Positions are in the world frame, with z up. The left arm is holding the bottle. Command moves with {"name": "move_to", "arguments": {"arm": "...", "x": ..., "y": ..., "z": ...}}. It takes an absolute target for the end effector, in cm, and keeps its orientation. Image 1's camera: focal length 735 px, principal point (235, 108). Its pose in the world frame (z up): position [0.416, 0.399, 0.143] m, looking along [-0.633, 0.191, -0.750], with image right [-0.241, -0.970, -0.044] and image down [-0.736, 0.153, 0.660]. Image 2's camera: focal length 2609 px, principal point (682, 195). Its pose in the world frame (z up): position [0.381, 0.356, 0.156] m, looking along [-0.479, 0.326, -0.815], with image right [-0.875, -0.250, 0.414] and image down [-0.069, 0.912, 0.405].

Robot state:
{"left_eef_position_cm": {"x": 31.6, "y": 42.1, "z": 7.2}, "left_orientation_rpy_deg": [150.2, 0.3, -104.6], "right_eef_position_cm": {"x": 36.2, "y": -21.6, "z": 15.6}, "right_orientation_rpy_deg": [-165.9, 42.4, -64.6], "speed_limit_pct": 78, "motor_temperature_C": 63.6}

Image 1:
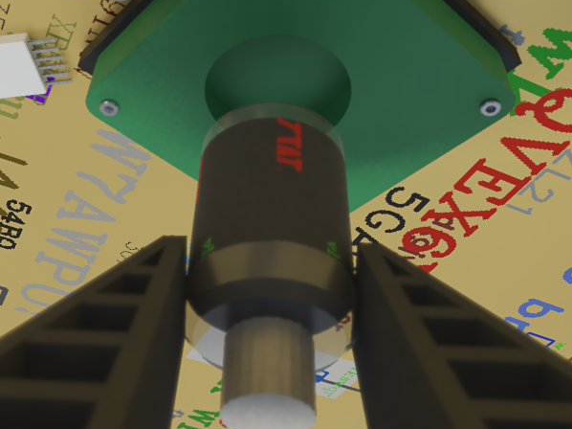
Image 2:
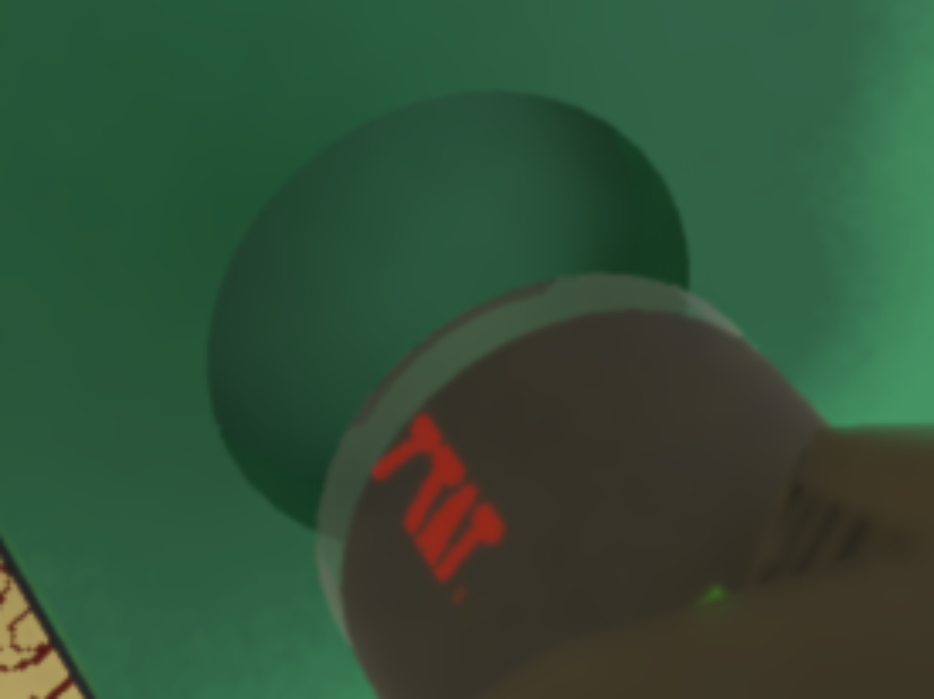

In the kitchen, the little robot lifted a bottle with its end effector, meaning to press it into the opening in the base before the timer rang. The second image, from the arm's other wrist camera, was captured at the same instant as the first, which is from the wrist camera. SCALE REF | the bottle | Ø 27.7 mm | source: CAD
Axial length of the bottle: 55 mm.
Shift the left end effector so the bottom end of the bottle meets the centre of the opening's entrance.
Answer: {"name": "move_to", "arguments": {"arm": "left", "x": 31.5, "y": 42.0, "z": 5.4}}

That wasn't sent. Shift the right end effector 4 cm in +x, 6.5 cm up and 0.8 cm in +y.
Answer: {"name": "move_to", "arguments": {"arm": "right", "x": 40.2, "y": -20.8, "z": 22.1}}
